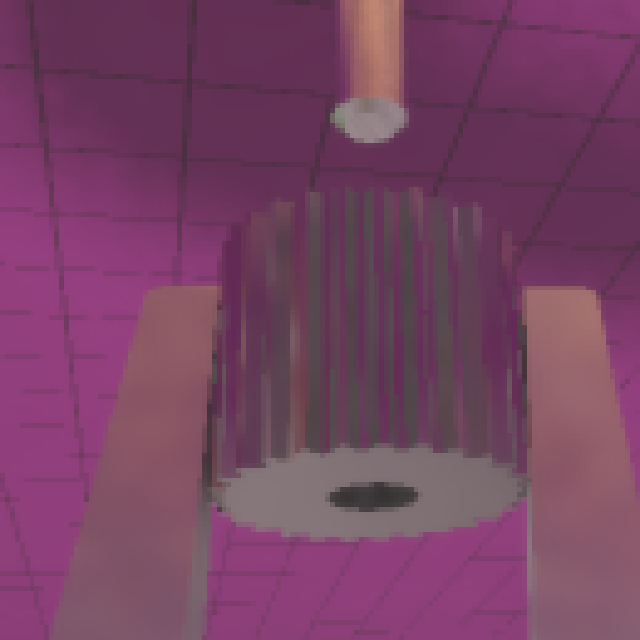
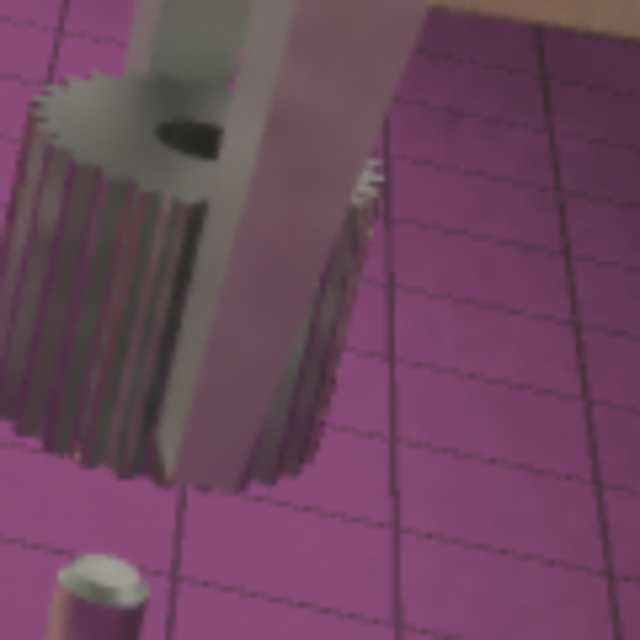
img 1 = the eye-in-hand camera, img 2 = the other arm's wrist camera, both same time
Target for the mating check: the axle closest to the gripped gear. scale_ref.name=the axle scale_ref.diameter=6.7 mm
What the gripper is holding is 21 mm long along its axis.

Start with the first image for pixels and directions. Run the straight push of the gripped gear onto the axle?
Yes. It's lined up and straight, so slide it straight on.
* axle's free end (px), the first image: (370, 127)
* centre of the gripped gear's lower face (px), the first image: (369, 258)
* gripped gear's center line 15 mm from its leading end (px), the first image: (372, 426)
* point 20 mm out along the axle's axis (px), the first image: (373, 331)
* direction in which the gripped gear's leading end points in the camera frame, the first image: [-0.06, -0.88, 0.46]
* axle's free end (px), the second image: (106, 570)
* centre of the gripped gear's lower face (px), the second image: (144, 409)
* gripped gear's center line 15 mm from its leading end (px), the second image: (188, 217)
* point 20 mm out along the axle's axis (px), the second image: (163, 321)
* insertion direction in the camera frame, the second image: [-0.15, 0.92, 0.36]
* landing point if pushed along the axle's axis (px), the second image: (107, 572)
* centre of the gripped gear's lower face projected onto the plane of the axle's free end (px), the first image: (367, 128)

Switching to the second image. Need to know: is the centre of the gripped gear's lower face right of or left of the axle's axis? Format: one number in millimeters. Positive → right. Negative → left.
0
